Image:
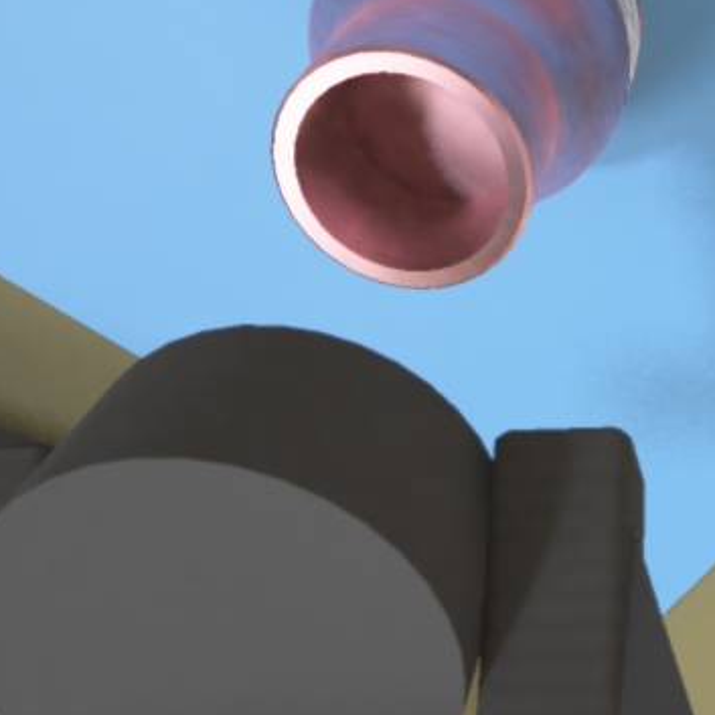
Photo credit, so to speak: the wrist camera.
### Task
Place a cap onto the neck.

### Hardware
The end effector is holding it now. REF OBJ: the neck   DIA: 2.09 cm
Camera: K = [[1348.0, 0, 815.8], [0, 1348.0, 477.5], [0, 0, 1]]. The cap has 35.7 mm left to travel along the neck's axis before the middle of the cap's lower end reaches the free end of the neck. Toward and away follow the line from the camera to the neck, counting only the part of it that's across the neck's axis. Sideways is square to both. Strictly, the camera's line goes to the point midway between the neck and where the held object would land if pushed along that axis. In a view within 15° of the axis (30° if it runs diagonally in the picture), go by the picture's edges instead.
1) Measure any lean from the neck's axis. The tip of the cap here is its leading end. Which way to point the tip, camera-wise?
Toward the camera.
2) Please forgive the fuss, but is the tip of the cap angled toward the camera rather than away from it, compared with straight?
No
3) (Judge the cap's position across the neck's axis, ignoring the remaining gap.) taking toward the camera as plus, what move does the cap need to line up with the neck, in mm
+6.0 mm
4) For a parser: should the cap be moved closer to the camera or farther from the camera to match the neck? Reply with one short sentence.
It should be moved closer to the camera.
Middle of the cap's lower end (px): (302, 510)
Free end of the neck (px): (401, 175)
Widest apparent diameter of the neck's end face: 263 px
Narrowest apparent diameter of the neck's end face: 220 px
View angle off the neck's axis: 27 deg
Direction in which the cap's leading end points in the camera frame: [-0.03, -0.53, 0.85]
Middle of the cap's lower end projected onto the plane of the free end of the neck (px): (424, 261)
